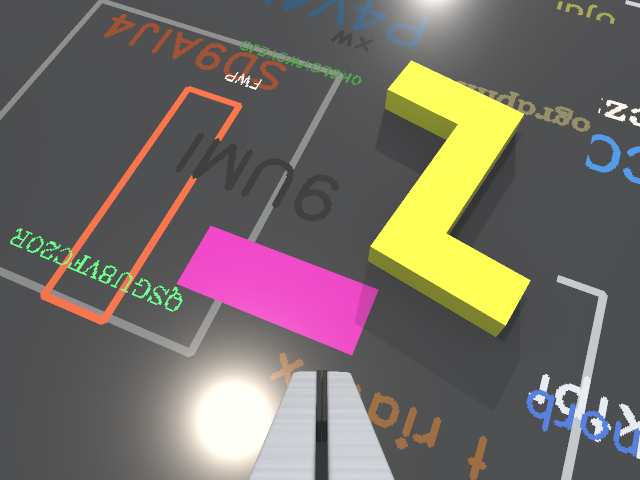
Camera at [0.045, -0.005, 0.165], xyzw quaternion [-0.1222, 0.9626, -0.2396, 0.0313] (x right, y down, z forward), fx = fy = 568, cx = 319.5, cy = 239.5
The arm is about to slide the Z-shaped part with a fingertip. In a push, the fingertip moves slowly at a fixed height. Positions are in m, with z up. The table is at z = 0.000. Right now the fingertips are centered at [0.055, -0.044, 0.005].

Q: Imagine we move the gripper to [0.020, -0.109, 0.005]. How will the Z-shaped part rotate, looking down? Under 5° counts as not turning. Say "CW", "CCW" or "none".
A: CCW

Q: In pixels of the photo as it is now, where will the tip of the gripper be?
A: [476, 215]

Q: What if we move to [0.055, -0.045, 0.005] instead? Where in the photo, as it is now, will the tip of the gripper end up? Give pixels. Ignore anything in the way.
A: [322, 378]
